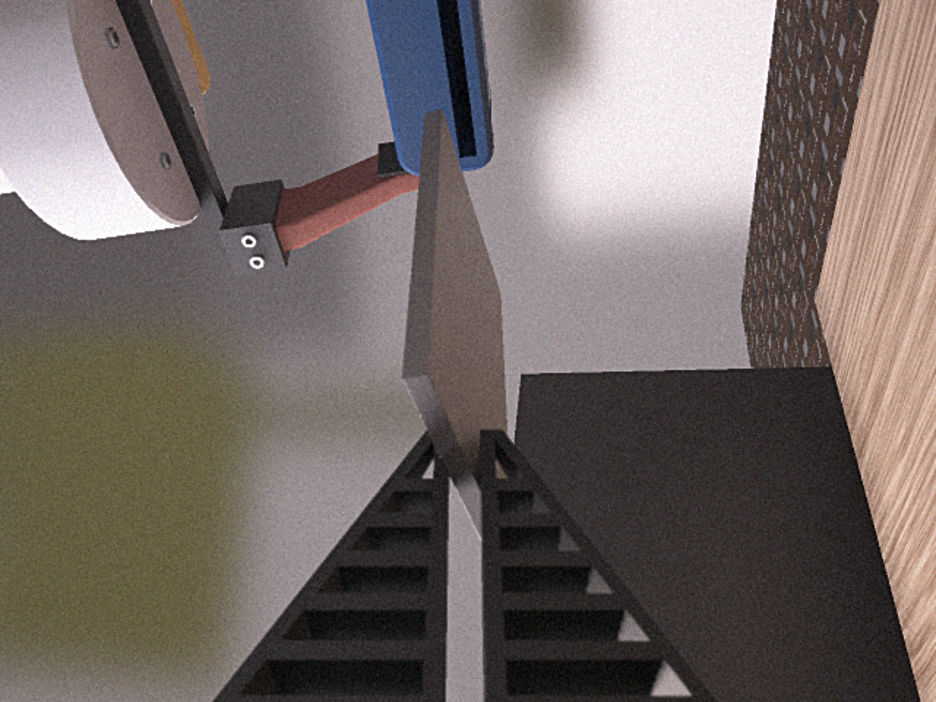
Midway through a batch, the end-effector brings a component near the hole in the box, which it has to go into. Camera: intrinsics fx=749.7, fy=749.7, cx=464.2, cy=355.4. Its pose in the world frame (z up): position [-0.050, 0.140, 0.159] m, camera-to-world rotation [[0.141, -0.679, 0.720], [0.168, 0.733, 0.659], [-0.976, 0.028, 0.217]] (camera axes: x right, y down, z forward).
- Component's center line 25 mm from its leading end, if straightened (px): [466, 267]

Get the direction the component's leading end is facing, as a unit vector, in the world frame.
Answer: [0.99, -0.04, 0.13]

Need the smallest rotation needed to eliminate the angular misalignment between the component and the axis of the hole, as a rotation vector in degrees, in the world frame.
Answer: [0, -1, 2]
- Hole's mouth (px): [454, 53]
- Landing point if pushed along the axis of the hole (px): [466, 163]

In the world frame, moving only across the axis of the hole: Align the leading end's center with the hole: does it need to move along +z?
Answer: No
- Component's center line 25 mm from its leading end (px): [466, 271]

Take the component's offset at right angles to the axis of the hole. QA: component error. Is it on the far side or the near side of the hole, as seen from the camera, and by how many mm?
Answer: Far side, 31.3 mm
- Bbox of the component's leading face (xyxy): [424, 108, 500, 296]

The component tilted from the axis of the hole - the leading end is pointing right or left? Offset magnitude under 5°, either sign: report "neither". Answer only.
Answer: neither

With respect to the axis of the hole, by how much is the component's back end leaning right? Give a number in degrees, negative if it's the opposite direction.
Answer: 0

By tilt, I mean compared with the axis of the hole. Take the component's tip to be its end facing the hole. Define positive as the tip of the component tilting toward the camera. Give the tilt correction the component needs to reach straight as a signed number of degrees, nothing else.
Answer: -3

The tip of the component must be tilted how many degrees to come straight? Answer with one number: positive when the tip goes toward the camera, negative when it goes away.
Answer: -3°
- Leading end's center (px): [466, 212]

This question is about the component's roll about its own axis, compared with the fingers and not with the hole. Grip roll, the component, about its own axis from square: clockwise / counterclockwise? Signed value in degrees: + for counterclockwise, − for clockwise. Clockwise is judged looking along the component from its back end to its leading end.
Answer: 16

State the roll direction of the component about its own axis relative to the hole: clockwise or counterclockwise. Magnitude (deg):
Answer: 8° counterclockwise

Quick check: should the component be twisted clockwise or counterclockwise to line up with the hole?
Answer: clockwise
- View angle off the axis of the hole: 20°

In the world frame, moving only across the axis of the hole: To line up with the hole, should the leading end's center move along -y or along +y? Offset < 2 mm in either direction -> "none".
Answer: -y
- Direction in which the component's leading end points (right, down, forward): [0.00, -0.70, 0.71]

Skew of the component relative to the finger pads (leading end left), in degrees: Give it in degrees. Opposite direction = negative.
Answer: 0
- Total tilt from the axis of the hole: 3°
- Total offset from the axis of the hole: 31.5 mm
